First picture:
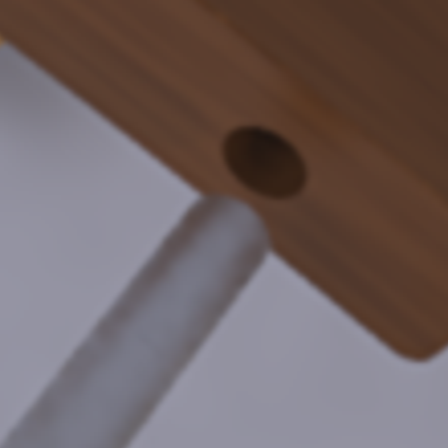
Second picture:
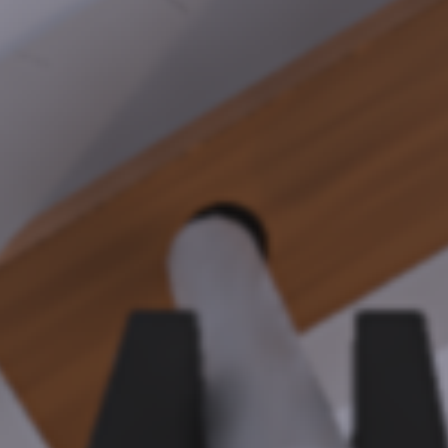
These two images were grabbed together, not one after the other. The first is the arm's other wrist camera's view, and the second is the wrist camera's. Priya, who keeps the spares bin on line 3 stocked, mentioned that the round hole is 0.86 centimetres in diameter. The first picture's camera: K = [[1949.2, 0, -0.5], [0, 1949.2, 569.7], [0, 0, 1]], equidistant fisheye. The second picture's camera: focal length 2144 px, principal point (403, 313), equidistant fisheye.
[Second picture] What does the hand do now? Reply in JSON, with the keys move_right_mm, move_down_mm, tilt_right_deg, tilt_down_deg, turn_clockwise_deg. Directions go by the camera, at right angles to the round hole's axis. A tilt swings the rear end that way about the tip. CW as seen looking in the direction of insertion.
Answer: {"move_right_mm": 0.8, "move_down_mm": -0.2, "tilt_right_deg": -5, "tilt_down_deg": -2, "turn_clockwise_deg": 0}
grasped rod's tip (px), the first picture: (228, 232)
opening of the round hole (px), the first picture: (264, 163)
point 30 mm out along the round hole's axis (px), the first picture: (114, 384)
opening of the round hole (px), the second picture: (224, 246)
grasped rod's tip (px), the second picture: (213, 262)
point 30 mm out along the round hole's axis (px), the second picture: (217, 296)
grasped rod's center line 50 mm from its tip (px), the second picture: (257, 392)
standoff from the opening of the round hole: 9 mm
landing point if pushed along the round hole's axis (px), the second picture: (215, 248)
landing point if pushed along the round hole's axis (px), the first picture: (270, 169)

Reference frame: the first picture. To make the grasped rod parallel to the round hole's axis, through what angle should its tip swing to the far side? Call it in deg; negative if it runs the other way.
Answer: -4.6

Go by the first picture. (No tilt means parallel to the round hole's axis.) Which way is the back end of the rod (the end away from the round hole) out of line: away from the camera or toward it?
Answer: Toward it
